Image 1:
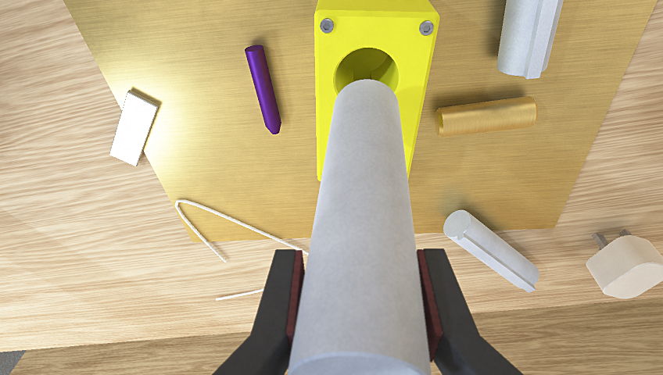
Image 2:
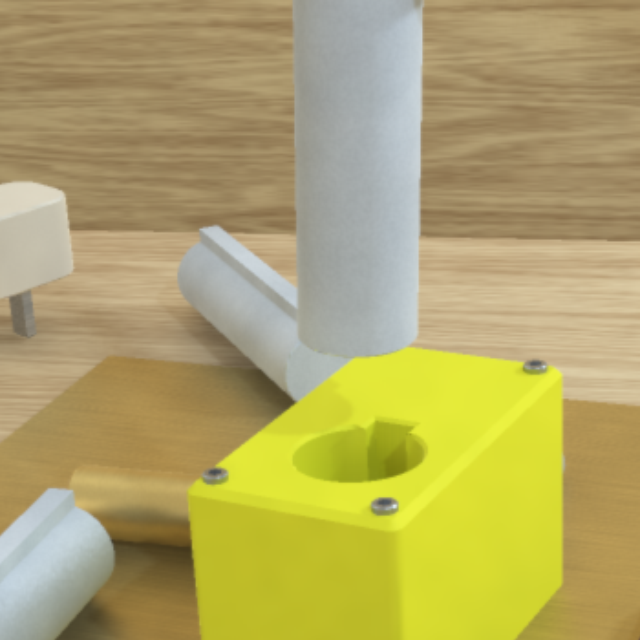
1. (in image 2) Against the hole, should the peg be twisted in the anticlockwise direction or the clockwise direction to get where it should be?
clockwise

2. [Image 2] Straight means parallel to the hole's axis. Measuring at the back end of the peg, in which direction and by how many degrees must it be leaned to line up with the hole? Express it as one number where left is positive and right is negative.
+3°

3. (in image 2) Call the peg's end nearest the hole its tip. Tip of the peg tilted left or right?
Left

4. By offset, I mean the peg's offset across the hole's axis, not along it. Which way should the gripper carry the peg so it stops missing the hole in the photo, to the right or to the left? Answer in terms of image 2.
It should carry it to the left.

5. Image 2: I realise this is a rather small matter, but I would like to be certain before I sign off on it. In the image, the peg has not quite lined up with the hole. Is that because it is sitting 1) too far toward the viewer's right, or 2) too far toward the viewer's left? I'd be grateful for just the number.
1

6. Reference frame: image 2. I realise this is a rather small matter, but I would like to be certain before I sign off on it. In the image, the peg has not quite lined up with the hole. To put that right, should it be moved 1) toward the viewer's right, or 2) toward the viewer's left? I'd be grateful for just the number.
2
